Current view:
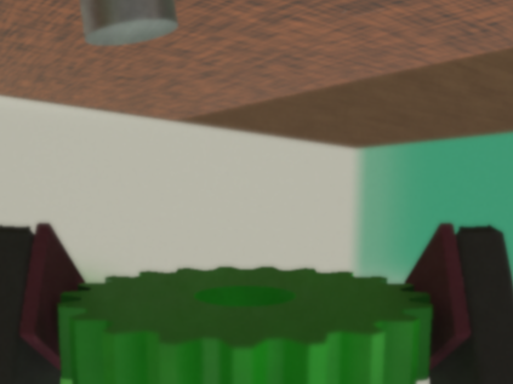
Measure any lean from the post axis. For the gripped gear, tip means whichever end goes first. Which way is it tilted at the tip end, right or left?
right
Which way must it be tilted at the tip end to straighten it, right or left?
left
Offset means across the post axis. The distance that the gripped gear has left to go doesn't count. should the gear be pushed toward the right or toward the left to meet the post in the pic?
toward the left
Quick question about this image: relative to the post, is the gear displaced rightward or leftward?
It's displaced rightward.
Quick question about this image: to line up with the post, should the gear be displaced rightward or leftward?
It should be displaced leftward.
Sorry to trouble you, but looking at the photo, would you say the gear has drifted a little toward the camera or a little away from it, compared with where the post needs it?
away
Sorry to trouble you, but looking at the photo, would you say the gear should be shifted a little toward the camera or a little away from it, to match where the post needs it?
toward
